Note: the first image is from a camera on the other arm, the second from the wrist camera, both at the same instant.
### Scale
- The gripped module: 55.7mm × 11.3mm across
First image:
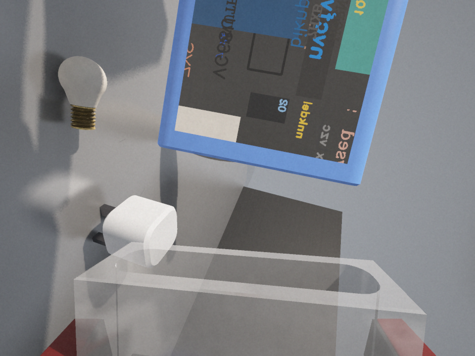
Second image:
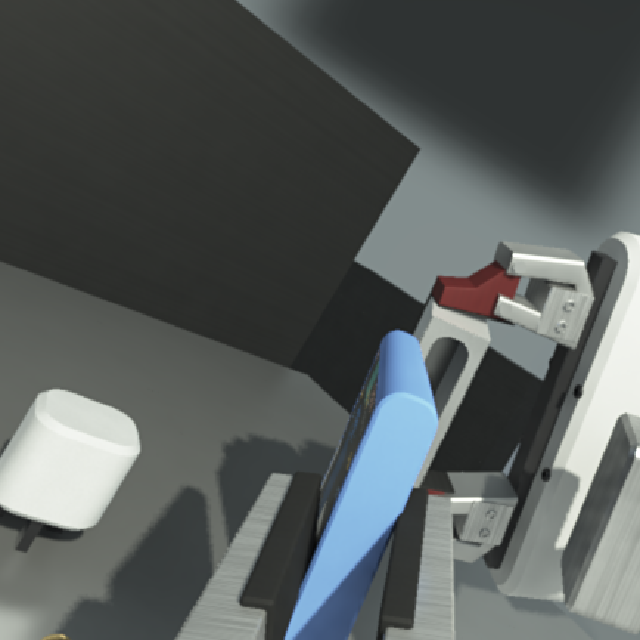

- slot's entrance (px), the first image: (241, 267)
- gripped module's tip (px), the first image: (255, 165)
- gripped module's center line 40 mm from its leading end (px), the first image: (286, 13)
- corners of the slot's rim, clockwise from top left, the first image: (104, 270), (136, 247), (363, 265), (390, 296)
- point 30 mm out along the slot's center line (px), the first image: (245, 132)
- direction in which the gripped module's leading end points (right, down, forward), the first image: [-0.19, 0.97, 0.12]
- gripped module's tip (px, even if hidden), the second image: (369, 420)
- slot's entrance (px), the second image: (419, 416)
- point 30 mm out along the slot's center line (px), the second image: (415, 457)
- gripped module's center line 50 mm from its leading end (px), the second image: (362, 477)
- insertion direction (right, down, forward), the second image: [-0.01, -0.22, 0.98]
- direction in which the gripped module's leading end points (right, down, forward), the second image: [-0.08, -0.07, 0.99]
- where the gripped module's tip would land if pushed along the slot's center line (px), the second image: (376, 393)
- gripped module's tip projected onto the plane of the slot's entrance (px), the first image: (252, 242)

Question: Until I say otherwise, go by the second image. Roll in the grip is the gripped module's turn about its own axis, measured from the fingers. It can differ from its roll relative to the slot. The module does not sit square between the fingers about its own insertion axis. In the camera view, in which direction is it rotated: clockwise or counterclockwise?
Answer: Clockwise

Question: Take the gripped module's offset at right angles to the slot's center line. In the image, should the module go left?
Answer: No

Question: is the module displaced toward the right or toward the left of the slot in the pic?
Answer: toward the left

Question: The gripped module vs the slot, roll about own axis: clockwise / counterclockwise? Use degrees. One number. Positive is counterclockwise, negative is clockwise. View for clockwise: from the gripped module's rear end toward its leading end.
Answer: 1

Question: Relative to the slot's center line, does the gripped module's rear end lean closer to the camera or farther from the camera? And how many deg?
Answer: closer, 9°

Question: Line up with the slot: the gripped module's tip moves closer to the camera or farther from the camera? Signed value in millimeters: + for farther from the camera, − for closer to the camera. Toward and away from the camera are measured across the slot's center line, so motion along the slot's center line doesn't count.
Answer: 6

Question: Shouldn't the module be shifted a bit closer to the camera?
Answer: No
